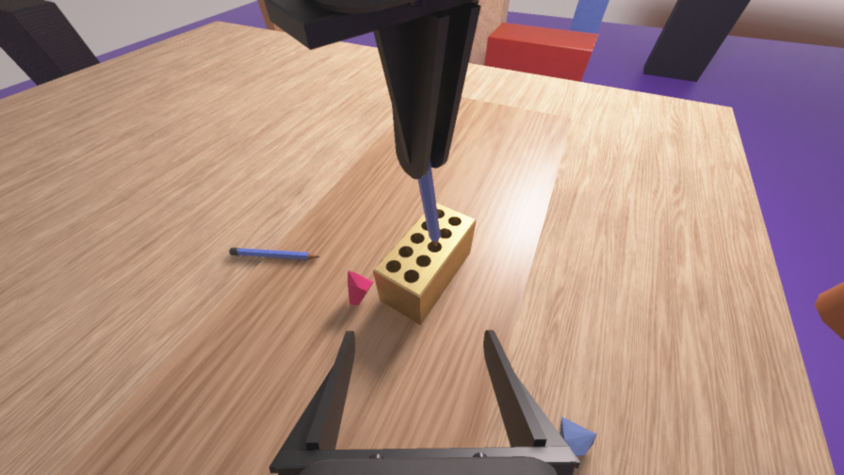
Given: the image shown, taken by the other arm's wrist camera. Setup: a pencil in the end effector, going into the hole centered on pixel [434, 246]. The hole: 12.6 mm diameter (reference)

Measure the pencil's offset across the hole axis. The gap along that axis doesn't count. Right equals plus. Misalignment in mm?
1.3 mm

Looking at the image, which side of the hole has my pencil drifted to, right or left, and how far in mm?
Right, 1.3 mm

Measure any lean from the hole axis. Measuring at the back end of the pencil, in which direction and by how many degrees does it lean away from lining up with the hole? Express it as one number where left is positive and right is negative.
+6.4°

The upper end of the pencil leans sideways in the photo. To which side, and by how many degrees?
Left, 6.4°

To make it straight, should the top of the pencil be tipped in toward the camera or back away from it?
It should be tipped 6.9 degrees back away from the camera.

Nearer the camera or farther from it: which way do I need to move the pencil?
Farther from it.
